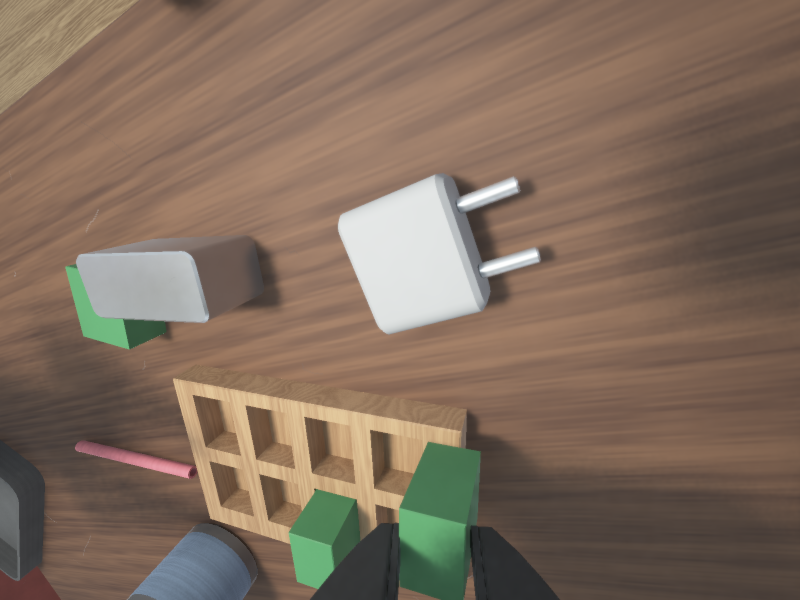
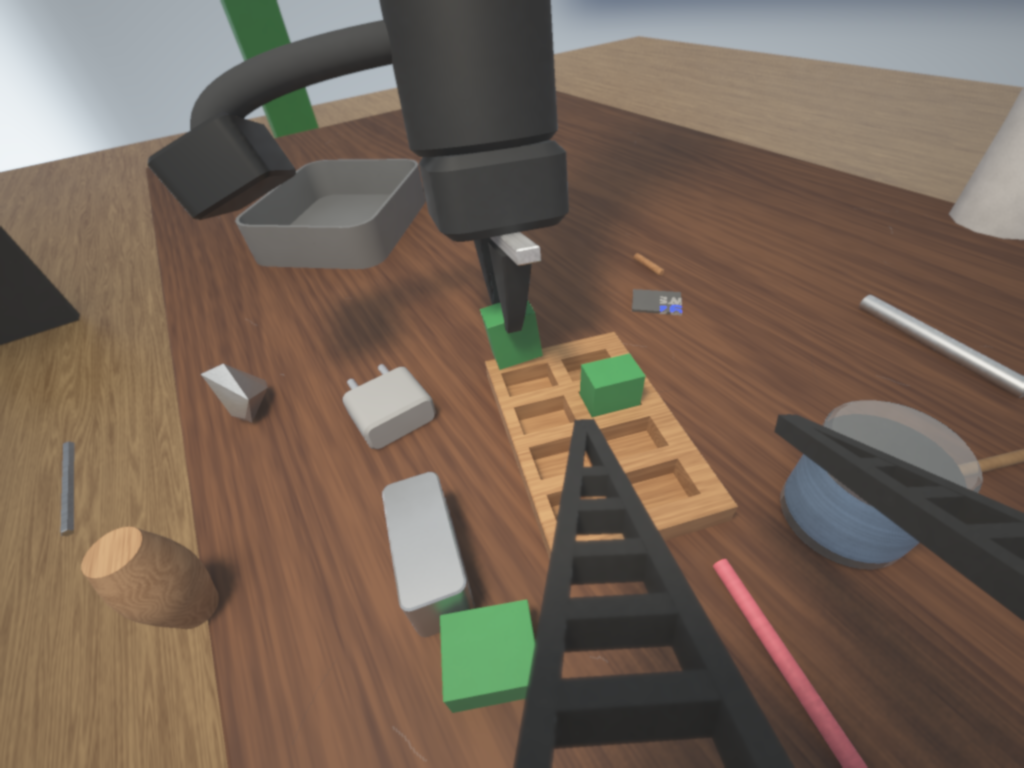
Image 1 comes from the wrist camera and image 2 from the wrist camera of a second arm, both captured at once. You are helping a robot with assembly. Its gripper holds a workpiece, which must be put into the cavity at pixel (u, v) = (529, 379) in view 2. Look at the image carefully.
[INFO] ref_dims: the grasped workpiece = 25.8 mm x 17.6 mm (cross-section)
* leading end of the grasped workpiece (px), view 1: [452, 479]
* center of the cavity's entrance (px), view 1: [396, 465]
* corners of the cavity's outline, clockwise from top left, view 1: [369, 429], [422, 439], [422, 500], [374, 488]
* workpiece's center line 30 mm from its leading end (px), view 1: [432, 553]
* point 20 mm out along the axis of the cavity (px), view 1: [376, 511]
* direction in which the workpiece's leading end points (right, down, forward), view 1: [0.31, -0.22, 0.92]
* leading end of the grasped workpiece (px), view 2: [516, 353]
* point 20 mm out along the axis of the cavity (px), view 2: [527, 351]
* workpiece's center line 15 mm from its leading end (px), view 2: [512, 334]
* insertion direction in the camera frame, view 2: [0.07, 0.71, 0.70]
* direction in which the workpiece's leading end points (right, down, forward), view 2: [0.18, 0.67, 0.72]
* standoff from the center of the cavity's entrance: 1.6 mm
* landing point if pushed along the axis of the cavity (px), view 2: [517, 355]
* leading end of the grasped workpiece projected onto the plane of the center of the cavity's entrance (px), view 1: [453, 475]
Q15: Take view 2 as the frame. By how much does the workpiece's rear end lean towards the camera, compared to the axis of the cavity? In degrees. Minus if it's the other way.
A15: 2
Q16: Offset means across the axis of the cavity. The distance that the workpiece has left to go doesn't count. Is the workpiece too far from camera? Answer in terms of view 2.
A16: Yes
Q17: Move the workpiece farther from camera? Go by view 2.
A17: No
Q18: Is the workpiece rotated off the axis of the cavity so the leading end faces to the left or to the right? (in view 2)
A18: right
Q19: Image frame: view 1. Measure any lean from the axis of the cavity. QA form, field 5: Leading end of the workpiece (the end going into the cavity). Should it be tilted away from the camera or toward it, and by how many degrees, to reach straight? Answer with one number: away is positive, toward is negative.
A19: -6°
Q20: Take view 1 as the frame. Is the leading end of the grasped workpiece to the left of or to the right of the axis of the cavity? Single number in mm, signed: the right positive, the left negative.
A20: 19.7
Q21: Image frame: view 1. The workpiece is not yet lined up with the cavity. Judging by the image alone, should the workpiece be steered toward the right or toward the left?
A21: Toward the left
